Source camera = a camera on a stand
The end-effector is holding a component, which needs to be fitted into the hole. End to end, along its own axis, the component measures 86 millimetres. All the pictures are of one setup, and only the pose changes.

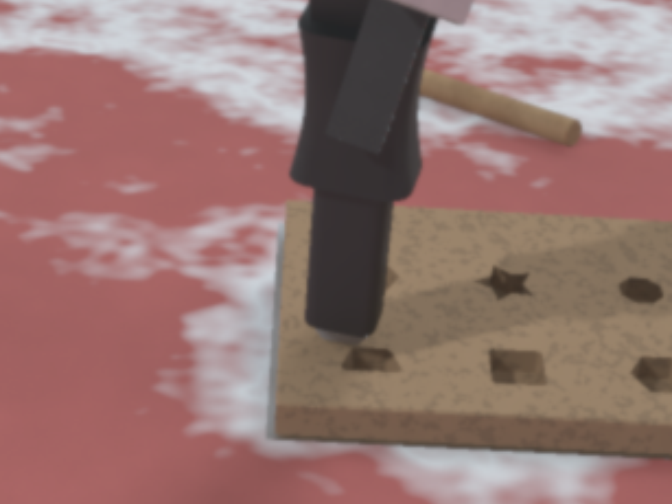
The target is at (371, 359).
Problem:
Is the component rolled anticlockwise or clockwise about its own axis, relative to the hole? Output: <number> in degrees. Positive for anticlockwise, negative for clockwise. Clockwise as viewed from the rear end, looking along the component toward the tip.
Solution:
-14
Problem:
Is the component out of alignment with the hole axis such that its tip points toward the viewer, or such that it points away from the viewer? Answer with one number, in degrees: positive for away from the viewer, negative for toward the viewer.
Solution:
0
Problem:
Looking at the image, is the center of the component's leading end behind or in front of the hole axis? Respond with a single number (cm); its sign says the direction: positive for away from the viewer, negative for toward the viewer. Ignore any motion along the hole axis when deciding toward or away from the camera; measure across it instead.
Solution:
+0.50
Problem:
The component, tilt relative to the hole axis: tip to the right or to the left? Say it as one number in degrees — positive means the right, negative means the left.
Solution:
0

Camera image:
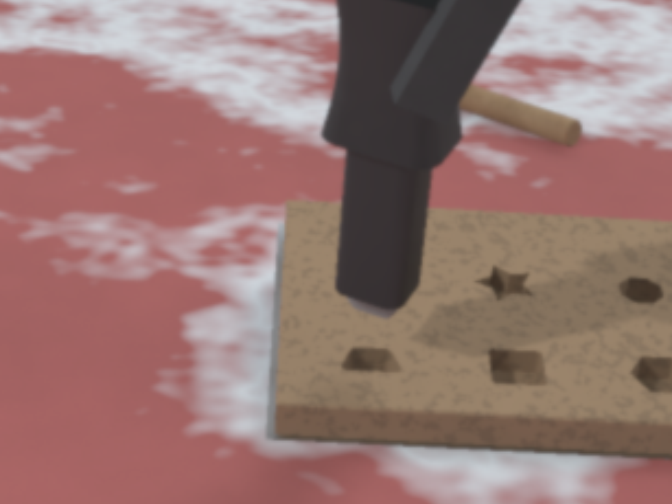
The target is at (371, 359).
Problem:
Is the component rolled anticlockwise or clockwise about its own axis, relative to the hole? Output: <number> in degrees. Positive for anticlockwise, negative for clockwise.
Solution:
-25
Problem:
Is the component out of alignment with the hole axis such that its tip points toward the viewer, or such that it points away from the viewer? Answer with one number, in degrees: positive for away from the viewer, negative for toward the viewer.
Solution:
0
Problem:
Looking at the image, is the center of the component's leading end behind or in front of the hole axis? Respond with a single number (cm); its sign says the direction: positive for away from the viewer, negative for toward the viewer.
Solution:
+0.17
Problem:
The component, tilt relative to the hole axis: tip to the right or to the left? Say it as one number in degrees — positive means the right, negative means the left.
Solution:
0

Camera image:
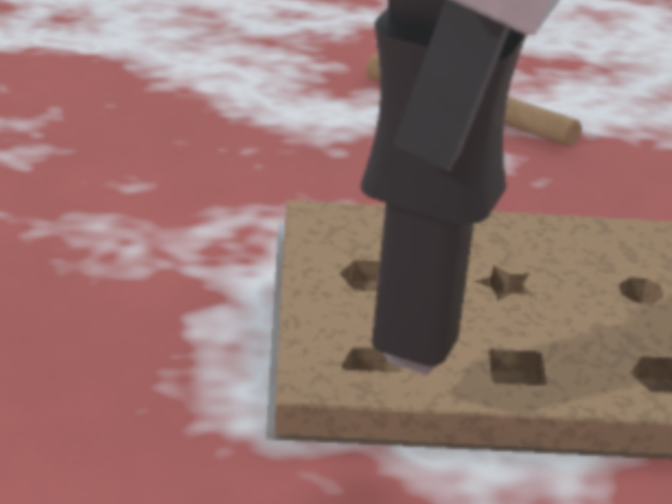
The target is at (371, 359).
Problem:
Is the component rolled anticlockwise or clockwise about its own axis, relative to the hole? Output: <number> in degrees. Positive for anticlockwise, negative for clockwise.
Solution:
-23
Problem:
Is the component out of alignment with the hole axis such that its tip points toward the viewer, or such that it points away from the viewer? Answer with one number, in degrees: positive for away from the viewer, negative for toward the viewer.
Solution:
0
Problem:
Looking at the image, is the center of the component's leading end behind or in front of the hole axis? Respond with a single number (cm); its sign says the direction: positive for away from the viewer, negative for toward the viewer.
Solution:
-1.24
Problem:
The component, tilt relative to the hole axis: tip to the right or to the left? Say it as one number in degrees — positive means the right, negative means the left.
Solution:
0

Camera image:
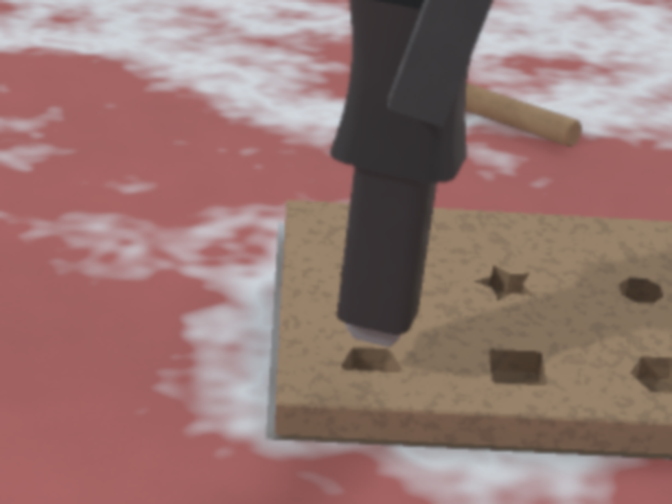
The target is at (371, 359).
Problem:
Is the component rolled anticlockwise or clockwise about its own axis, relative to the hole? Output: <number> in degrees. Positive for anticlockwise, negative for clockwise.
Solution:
-17
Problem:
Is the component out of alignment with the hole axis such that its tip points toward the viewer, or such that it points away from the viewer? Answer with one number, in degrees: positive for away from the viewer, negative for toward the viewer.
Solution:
-6
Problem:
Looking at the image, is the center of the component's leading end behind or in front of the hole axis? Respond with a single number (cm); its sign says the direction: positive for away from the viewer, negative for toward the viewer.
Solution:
-0.43
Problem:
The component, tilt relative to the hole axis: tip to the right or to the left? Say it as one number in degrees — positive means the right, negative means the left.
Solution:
-2

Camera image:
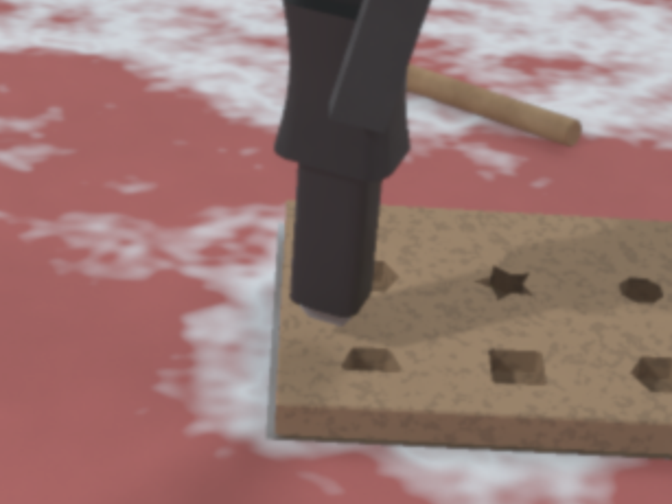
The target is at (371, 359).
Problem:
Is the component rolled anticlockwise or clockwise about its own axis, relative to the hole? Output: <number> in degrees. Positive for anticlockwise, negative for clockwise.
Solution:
-22
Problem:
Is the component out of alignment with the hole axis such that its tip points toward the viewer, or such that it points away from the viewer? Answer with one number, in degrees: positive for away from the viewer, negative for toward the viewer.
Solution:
0
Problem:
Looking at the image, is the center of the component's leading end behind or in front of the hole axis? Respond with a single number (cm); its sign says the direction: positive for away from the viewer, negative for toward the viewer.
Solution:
+0.57
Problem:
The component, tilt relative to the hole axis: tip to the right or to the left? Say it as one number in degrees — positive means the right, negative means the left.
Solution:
0

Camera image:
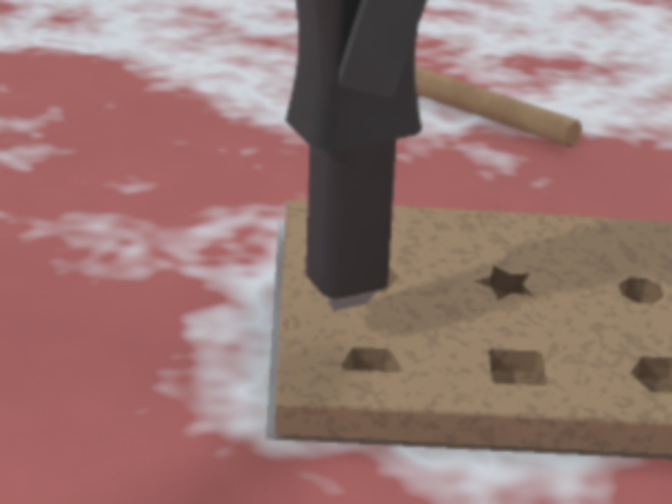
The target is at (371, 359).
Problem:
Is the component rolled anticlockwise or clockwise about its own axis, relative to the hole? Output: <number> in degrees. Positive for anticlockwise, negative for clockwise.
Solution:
+25
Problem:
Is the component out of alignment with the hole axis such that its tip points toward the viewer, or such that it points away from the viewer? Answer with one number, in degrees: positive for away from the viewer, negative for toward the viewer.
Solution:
-5
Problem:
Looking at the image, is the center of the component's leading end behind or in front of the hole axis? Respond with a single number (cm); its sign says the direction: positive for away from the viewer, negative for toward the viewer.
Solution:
+0.77
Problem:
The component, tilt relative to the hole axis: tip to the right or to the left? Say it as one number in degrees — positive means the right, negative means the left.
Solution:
+2

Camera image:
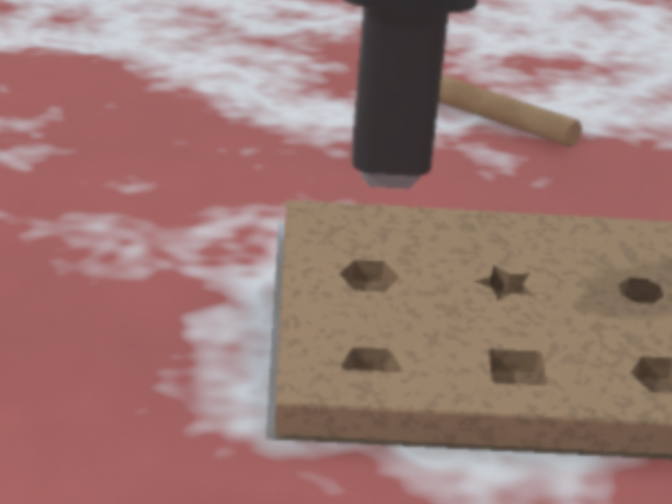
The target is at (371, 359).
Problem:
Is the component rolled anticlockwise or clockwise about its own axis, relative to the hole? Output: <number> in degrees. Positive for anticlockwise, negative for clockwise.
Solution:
0
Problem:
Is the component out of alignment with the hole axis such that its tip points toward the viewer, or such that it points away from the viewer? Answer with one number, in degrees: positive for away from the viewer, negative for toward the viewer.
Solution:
0
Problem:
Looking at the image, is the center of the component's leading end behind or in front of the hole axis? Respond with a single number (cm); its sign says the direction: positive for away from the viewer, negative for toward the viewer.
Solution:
0.00
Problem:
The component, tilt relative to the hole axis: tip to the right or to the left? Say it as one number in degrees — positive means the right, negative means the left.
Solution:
0
